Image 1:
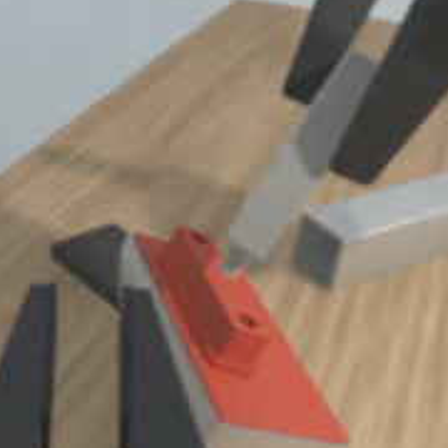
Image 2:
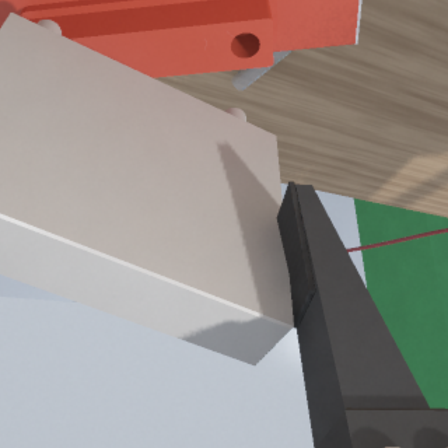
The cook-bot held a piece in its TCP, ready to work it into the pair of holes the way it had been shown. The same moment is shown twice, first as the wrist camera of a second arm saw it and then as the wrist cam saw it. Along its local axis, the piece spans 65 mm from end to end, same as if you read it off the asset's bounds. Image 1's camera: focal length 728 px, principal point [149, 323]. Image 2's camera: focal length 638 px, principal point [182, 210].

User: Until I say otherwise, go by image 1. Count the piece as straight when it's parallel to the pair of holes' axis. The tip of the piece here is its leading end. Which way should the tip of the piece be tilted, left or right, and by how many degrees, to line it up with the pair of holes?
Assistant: Right, 4.2 degrees
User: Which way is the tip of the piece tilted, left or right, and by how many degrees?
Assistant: Left, 4.2 degrees
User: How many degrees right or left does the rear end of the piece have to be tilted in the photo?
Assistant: 4.2° left.
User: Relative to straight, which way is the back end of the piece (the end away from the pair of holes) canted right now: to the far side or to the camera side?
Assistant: Far side
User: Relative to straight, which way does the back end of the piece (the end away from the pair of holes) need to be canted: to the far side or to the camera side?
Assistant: Camera side
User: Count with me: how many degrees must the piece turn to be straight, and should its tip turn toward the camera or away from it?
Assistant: 6.1 degrees, away from the camera.
